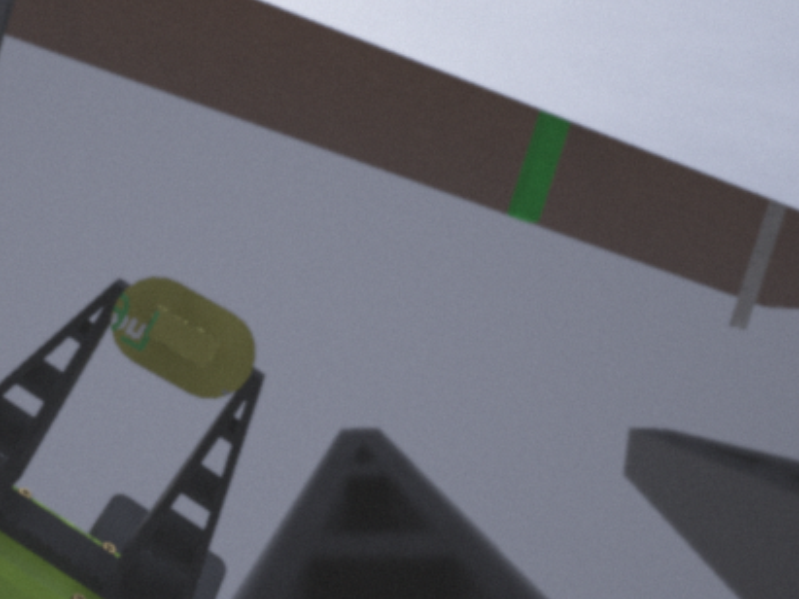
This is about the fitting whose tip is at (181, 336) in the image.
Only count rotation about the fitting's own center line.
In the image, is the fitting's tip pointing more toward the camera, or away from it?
toward
